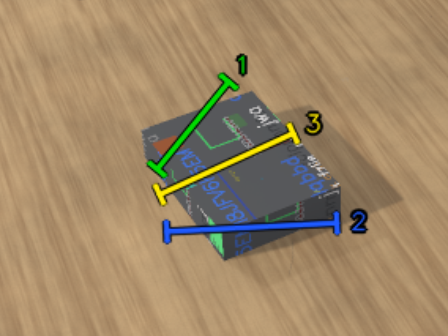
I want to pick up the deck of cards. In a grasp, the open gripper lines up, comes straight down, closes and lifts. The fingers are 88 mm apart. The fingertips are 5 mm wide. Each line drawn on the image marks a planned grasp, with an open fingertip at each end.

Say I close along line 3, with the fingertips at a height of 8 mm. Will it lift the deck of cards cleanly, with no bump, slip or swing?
Yes
